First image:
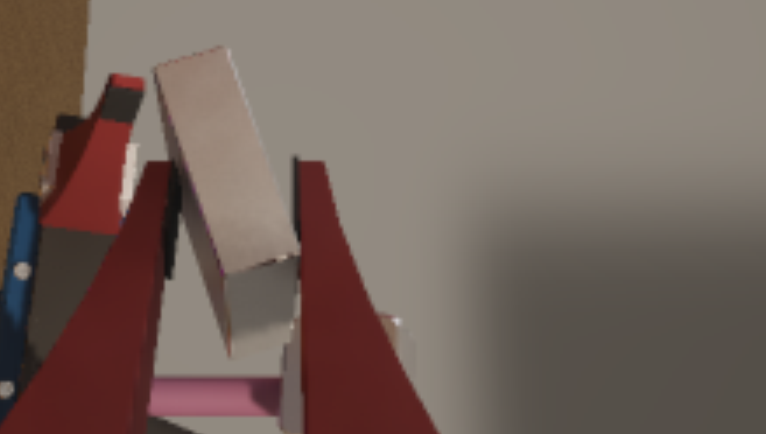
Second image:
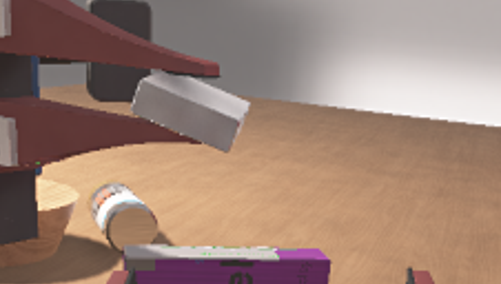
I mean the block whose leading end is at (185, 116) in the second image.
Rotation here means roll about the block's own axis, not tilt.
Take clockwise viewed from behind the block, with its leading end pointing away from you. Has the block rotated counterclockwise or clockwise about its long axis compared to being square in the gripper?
counterclockwise
